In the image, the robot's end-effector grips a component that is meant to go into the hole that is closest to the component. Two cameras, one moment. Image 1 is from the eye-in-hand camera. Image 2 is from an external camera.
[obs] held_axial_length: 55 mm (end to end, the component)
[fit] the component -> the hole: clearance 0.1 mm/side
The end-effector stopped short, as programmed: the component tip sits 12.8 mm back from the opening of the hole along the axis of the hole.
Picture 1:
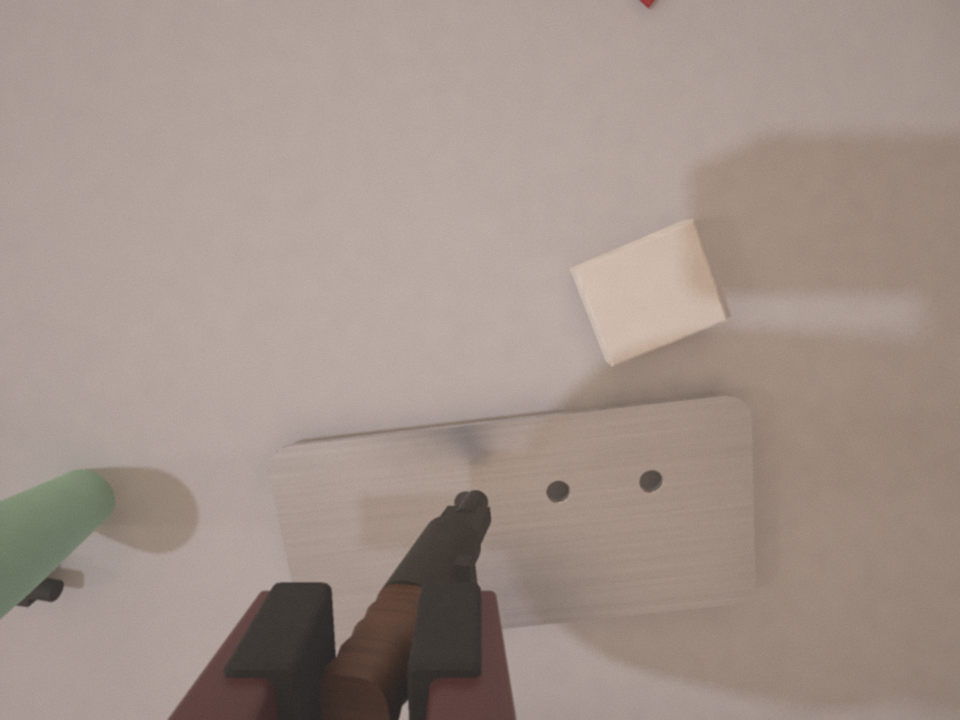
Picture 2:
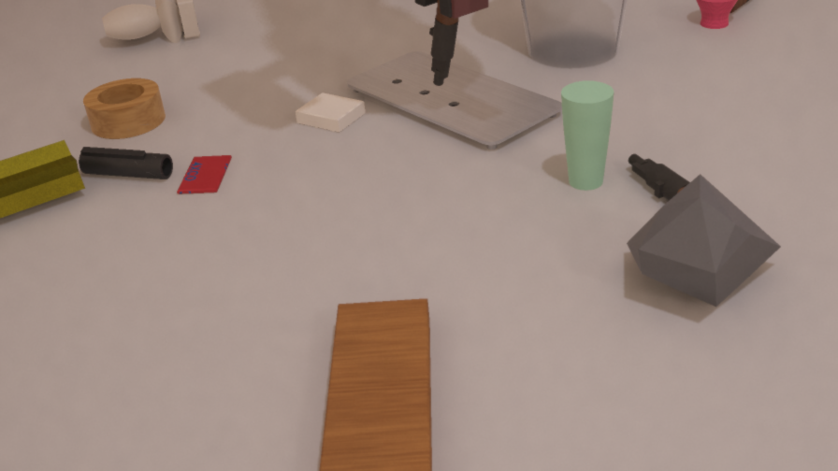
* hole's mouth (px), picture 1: [466, 502]
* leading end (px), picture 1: [477, 500]
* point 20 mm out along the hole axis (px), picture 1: [463, 547]
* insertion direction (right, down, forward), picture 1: [0.00, -0.21, 0.98]
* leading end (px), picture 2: [438, 82]
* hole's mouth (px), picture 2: [453, 103]
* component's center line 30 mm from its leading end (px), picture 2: [445, 31]
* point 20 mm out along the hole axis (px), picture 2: [451, 67]
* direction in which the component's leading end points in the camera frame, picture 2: [-0.10, 0.70, 0.71]
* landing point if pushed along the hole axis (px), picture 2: [440, 106]
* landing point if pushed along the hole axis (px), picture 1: [477, 475]
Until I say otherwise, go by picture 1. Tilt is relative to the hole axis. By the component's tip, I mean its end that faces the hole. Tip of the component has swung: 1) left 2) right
2
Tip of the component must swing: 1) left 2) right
1
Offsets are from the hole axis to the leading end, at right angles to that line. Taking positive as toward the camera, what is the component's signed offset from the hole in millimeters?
+6.8 mm
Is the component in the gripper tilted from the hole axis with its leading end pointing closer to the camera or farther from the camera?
closer
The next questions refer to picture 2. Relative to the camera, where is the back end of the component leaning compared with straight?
Toward the camera
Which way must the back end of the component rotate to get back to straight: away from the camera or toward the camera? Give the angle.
Away from the camera, 12°
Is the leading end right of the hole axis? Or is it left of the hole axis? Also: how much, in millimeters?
left, 7.0 mm
